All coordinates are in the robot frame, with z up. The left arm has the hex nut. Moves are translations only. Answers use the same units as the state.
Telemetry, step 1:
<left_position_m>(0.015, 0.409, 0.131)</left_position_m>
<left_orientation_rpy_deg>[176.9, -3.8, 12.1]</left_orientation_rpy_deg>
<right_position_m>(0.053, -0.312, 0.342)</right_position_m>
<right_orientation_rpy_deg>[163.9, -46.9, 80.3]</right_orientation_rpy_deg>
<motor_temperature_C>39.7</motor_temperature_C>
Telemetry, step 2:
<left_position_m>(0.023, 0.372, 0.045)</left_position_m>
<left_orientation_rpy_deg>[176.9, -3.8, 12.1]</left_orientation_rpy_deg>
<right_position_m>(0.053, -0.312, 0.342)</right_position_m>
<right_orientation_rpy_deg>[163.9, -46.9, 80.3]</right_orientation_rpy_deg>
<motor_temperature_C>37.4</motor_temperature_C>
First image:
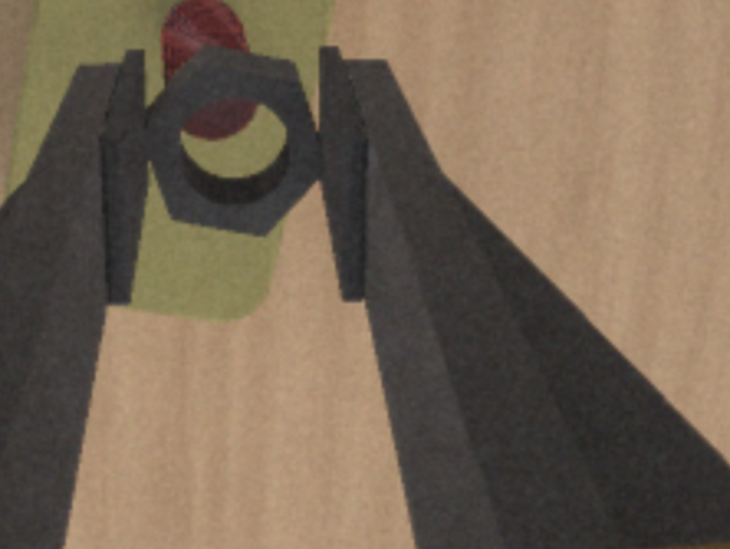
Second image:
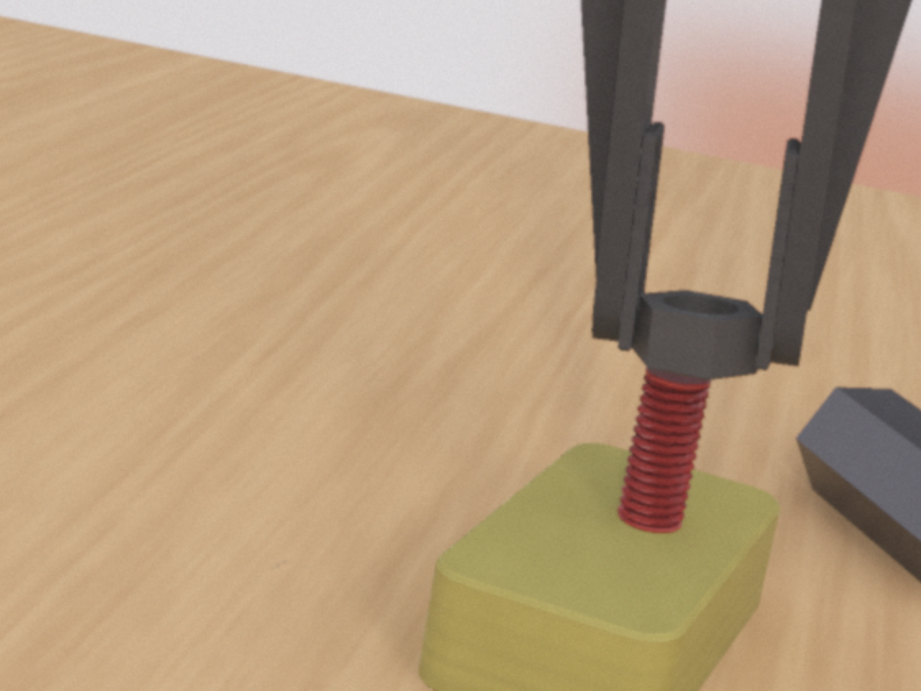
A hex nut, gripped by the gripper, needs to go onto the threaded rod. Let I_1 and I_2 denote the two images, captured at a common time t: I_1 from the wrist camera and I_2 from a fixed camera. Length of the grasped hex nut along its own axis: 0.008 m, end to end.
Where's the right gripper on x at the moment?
0.053 m
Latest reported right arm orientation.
[163.9, -46.9, 80.3]
